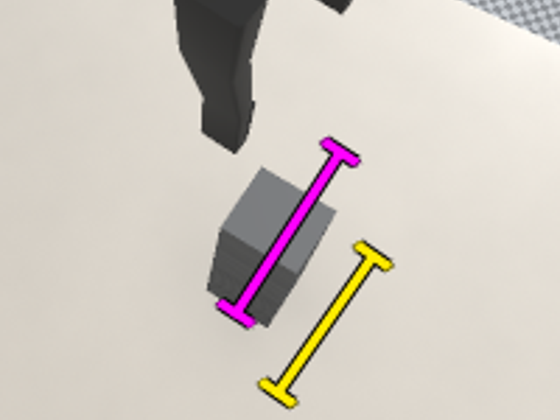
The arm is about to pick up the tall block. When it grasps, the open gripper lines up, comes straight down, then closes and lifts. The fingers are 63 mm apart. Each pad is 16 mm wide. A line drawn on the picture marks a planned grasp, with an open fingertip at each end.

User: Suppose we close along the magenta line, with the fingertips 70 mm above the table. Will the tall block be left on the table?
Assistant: Yes.
